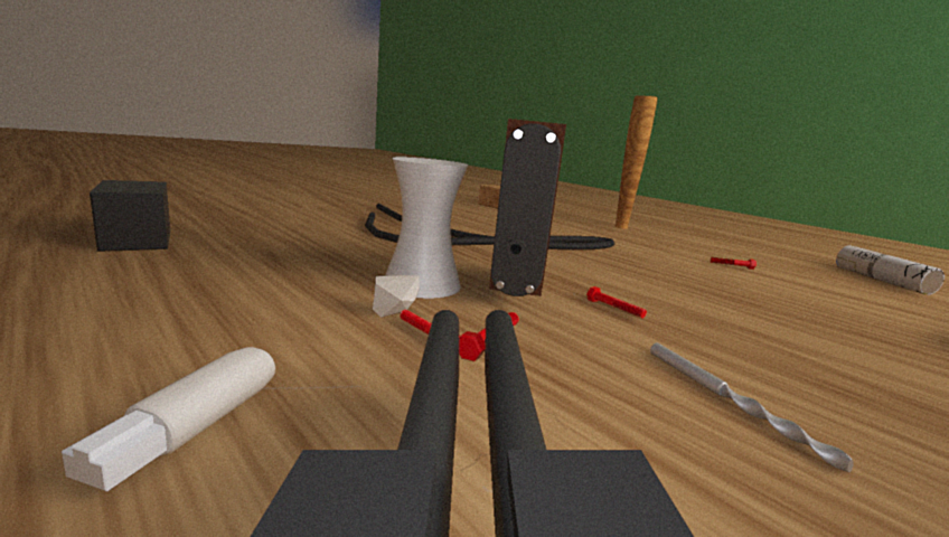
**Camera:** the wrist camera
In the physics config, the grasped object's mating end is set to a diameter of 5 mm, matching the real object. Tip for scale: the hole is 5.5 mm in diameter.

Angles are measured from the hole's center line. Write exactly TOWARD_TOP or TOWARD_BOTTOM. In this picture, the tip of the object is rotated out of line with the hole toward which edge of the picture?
TOWARD_BOTTOM

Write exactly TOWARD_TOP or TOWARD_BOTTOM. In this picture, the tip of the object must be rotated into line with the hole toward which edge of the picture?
TOWARD_TOP

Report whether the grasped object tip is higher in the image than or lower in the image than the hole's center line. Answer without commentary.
lower

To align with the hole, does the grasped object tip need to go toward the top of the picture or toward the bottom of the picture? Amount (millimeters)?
up, 11 mm

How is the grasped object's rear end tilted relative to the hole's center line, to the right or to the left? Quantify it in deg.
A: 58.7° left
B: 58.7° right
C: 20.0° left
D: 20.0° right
C

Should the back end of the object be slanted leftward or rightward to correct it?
It should be slanted rightward.
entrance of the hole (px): [515, 249]
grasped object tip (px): [512, 318]
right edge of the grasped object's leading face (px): [519, 319]
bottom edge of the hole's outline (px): [515, 254]
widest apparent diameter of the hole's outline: 11 px
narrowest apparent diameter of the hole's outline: 11 px
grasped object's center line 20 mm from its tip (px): [488, 334]
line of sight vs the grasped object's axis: 28.5°
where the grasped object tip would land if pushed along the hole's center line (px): [521, 270]
